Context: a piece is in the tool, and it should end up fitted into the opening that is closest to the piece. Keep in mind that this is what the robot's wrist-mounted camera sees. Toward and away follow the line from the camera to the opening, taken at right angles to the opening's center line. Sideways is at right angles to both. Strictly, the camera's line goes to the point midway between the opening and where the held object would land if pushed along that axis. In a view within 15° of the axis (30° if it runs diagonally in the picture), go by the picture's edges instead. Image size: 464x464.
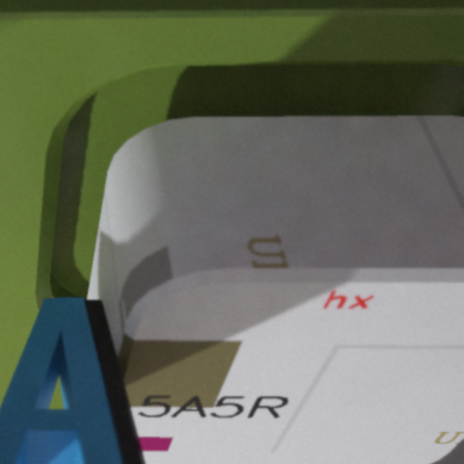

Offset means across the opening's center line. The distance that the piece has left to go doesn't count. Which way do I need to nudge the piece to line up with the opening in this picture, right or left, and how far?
Left, 1 mm

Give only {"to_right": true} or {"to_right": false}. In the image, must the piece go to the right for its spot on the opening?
{"to_right": false}

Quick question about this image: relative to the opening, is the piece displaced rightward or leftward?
It's displaced rightward.

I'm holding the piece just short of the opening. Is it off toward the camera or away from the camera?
It's off away from the camera.
